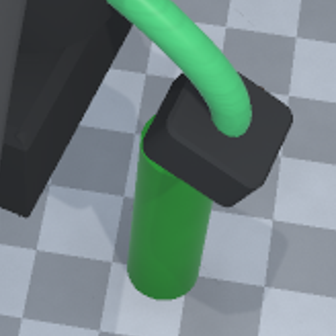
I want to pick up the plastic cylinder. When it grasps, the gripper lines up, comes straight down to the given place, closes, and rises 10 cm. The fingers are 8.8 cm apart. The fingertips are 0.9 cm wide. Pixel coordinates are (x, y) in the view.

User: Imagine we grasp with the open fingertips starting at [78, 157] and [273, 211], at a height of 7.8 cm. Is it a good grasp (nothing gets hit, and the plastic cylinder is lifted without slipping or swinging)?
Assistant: Yes
